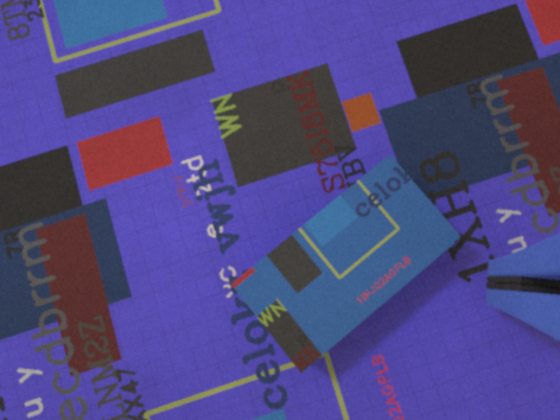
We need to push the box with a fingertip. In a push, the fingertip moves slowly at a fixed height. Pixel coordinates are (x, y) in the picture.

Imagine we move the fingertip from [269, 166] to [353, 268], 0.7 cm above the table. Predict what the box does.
It slides along with almost no turn.
